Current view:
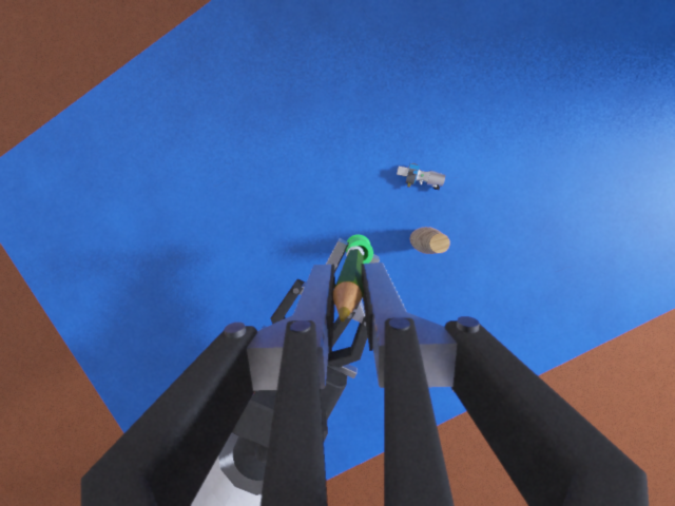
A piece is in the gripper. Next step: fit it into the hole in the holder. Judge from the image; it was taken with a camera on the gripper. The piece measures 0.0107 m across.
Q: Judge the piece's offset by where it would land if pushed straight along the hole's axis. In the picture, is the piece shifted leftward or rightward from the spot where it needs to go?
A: It's shifted leftward.
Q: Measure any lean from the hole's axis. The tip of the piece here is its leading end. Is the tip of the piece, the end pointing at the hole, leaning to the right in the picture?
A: Yes
